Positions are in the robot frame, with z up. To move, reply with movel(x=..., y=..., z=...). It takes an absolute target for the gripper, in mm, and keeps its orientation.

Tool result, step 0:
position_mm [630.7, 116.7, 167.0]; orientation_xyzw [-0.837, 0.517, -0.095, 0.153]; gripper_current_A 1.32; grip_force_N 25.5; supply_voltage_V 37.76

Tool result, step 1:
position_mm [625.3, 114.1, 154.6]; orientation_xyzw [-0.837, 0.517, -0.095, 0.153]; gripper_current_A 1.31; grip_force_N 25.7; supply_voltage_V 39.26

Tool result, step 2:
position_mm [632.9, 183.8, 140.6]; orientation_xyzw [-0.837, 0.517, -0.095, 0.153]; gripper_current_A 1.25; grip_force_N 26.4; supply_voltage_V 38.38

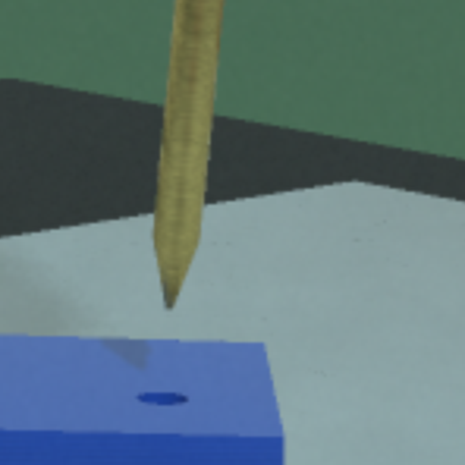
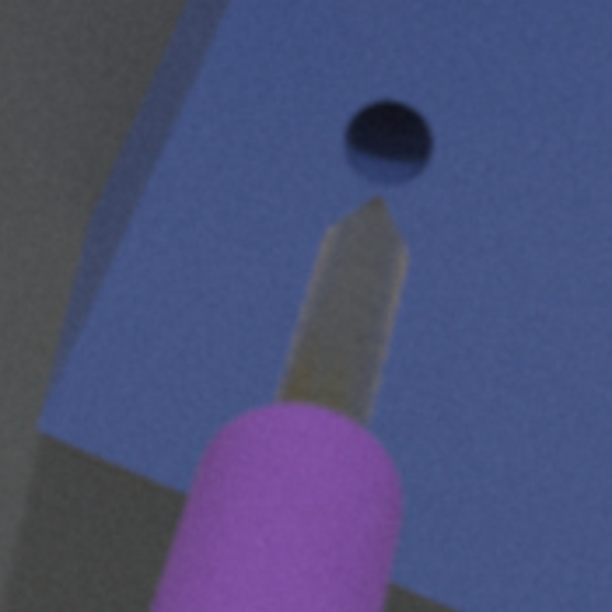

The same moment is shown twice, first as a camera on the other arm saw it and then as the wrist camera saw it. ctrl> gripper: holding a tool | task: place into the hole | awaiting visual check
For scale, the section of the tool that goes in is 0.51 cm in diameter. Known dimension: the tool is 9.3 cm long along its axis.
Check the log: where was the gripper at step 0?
[630.7, 116.7, 167.0]

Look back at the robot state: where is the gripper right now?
[632.9, 183.8, 140.6]
